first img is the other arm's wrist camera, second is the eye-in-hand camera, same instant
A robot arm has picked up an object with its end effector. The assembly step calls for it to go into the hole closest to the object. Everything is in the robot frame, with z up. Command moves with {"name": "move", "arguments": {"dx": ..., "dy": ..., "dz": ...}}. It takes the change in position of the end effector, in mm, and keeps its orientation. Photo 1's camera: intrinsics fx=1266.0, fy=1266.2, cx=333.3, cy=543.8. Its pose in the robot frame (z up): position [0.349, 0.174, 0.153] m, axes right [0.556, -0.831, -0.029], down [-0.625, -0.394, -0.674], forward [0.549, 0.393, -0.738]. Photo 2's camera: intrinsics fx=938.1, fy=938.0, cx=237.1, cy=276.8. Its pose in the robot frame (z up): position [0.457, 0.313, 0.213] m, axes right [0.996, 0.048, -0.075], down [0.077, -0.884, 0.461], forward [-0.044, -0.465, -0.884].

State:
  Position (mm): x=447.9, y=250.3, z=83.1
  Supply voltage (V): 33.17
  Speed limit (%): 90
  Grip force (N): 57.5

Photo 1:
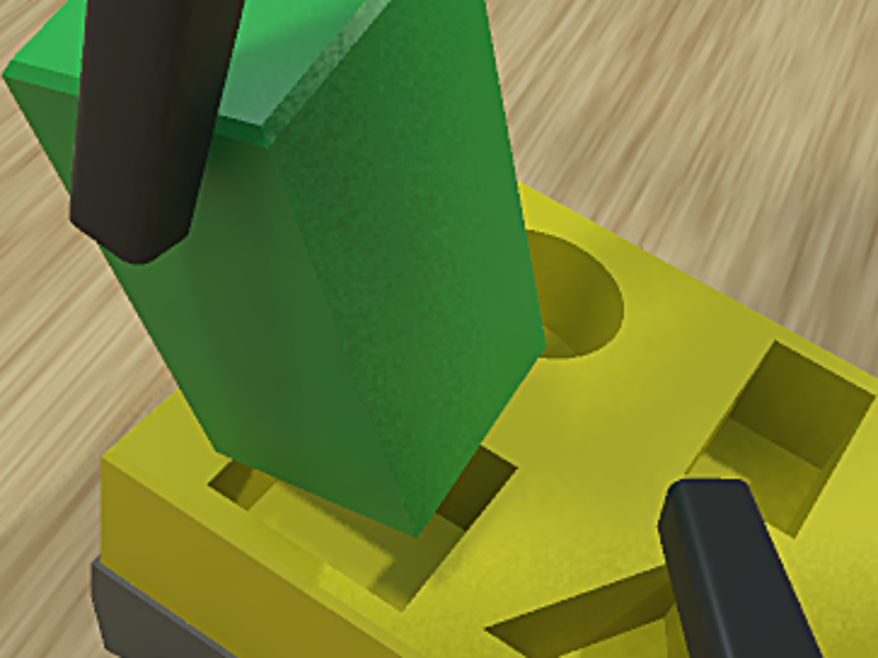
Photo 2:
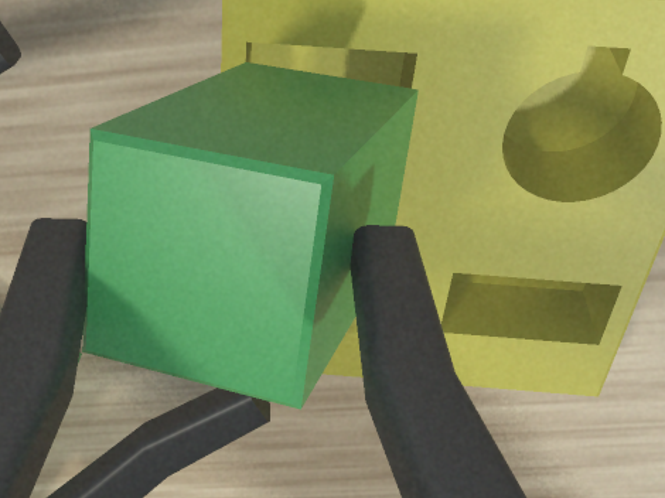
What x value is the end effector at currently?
447.9

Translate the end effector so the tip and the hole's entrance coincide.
{"name": "move", "arguments": {"dx": 0.6, "dy": 2.8, "dz": -16.1}}

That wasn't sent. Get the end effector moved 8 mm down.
{"name": "move", "arguments": {"dx": 0.0, "dy": 0.0, "dz": -8.0}}
